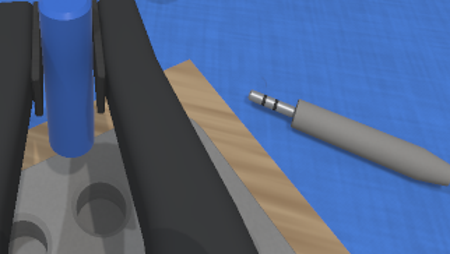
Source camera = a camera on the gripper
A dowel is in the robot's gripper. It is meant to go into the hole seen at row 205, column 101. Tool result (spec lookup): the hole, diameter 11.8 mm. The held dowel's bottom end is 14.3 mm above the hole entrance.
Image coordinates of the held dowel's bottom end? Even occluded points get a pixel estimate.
[71, 140]
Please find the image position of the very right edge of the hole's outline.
[126, 205]
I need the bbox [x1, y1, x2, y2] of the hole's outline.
[76, 179, 126, 232]
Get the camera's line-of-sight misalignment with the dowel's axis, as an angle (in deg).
39°
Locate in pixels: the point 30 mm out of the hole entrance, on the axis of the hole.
[102, 131]
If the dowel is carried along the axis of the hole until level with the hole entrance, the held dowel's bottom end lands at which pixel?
[73, 173]
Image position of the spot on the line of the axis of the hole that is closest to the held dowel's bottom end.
[101, 172]
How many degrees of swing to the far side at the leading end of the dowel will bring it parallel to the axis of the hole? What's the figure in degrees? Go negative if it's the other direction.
8
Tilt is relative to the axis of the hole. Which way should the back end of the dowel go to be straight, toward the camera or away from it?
Toward the camera, by 8°.
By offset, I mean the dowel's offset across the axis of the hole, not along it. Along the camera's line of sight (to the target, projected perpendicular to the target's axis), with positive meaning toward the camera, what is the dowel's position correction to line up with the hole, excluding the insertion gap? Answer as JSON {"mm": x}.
{"mm": 7.5}
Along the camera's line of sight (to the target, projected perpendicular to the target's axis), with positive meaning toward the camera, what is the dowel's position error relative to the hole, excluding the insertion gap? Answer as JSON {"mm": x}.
{"mm": -7.5}
